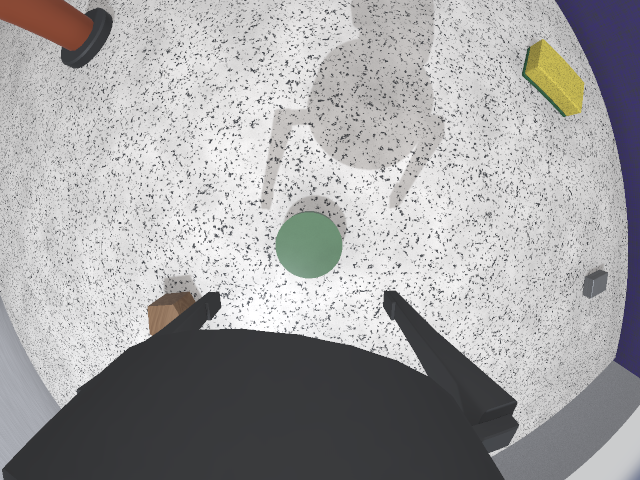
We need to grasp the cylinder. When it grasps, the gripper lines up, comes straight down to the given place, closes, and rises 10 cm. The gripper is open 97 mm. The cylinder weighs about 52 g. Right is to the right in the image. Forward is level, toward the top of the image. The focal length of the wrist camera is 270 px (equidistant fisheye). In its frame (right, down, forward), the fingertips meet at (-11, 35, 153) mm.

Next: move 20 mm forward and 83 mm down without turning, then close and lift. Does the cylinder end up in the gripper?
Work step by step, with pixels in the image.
Open fingertips: (250, 242) and (362, 241)
Their height above the table: 13 mm
Way in: clear.
The fingers overlap it by 11 mm from their tips.
Width at the pads: 55 mm
Once gripped, the pads press on it head-on.
Weight: about 52 g
Center of mass: (309, 243), 1 mm horizontally from the middle of where it's gripped
The pads can hold that.
Answer: Yes.

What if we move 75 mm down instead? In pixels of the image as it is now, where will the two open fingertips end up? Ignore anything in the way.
(249, 267) and (362, 266)

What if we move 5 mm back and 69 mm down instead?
(247, 274) and (363, 273)
